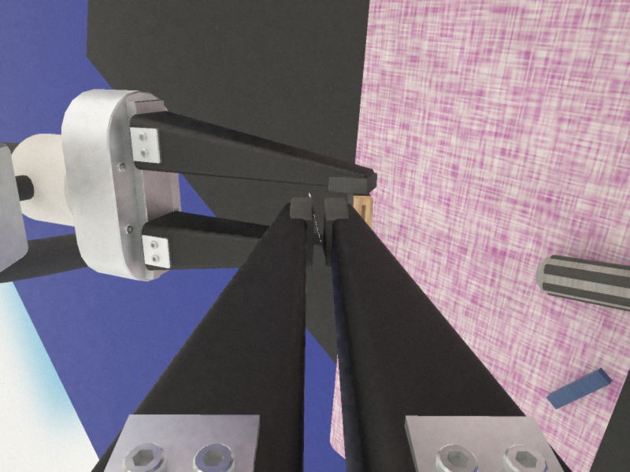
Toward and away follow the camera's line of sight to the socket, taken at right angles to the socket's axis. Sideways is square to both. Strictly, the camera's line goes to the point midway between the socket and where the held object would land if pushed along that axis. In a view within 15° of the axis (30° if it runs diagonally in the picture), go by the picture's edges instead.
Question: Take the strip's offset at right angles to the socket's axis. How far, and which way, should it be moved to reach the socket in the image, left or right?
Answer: 16.9 mm right

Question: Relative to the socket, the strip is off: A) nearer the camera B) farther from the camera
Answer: A

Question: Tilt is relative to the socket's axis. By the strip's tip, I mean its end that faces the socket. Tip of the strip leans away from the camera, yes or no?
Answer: Yes

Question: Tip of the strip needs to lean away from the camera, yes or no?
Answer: No

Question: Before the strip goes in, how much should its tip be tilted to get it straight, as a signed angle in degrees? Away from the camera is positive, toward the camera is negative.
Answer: -7.2°

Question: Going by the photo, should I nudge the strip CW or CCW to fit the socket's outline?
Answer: Nudge it 14.0° CW.

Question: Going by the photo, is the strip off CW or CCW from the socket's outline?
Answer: It's off 14.0° CCW.

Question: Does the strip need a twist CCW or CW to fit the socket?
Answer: It needs a 14.0° twist CW.

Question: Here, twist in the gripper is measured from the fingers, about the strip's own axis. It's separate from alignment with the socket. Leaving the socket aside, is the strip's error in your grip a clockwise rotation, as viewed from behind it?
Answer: No

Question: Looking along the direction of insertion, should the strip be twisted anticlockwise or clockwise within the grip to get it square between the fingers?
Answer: clockwise

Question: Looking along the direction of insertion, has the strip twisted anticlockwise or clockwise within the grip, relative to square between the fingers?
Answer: anticlockwise
